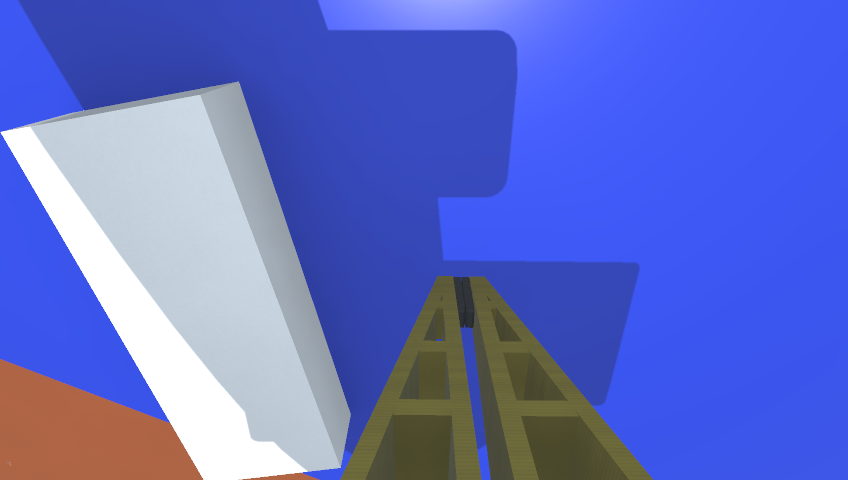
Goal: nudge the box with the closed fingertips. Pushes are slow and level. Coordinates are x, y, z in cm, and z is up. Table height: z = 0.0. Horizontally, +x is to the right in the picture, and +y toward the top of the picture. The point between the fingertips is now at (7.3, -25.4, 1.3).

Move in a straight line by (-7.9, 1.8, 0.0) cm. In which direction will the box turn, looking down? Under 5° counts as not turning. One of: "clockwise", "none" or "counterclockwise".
counterclockwise

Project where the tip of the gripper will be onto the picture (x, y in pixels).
(147, 221)

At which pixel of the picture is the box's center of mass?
(220, 309)

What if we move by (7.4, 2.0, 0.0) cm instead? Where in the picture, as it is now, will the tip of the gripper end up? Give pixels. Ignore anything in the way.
(763, 215)

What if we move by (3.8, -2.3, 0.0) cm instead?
(588, 351)

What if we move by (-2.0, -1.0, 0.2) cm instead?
(384, 320)

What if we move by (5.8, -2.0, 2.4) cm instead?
(707, 411)

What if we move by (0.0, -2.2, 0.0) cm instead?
(457, 349)
